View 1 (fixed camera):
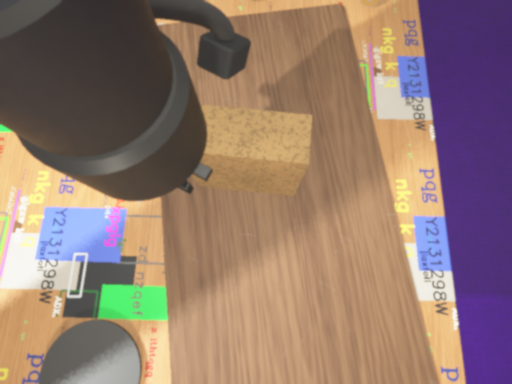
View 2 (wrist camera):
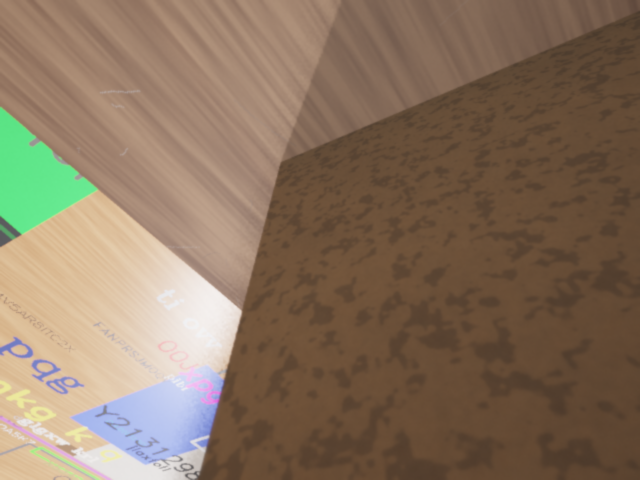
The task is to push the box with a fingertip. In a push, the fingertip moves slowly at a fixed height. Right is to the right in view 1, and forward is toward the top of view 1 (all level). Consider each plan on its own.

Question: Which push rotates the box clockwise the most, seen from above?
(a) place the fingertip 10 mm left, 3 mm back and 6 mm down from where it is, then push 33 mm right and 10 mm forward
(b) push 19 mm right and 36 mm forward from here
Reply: (b)
